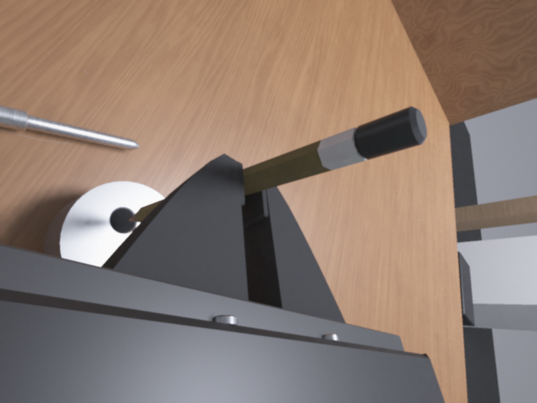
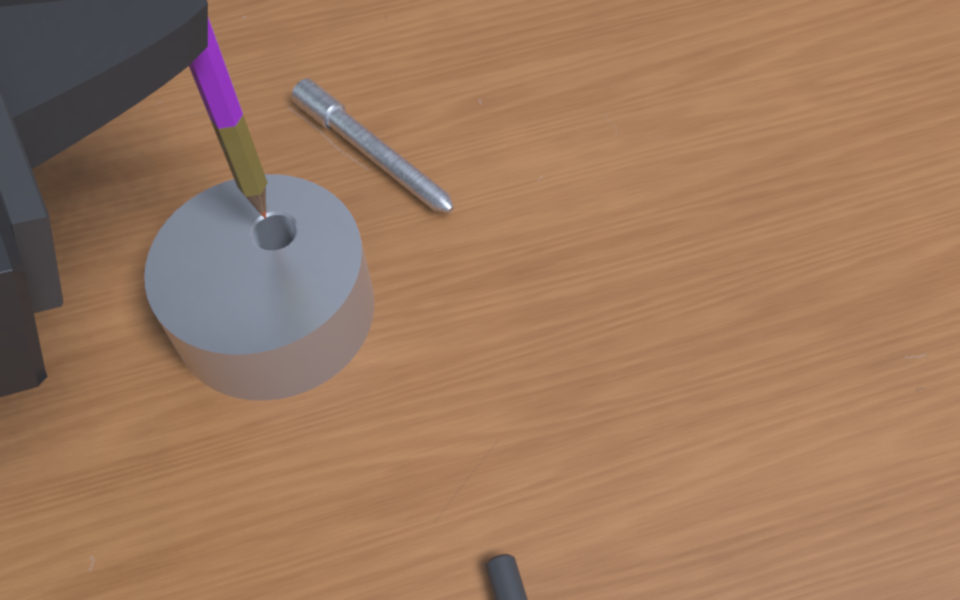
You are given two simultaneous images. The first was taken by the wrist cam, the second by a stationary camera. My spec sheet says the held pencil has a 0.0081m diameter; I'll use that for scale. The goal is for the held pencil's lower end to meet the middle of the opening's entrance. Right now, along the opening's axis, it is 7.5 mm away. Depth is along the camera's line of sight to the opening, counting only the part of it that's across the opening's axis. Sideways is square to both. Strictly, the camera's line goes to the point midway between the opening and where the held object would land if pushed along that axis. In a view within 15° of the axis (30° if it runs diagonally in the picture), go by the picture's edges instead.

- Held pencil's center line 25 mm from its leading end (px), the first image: (155, 211)
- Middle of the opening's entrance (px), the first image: (123, 220)
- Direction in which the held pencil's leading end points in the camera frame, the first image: [-0.73, 0.18, 0.66]
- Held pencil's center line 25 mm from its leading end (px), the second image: (242, 159)
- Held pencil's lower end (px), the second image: (264, 217)
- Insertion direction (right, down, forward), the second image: [0.04, 0.53, 0.85]
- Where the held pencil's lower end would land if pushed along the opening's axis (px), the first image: (123, 222)
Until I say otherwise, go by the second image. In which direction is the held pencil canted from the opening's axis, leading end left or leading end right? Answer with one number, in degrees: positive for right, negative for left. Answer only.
0
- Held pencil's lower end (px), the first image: (130, 220)
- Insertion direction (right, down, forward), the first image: [-0.73, 0.19, 0.66]
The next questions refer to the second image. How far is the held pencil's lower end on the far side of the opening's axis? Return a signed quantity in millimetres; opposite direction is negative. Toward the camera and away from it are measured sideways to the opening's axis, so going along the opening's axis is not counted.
-0.4
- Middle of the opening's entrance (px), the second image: (274, 231)
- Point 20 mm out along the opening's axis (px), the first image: (142, 213)
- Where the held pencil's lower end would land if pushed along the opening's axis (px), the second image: (270, 233)
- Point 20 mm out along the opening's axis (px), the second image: (258, 187)
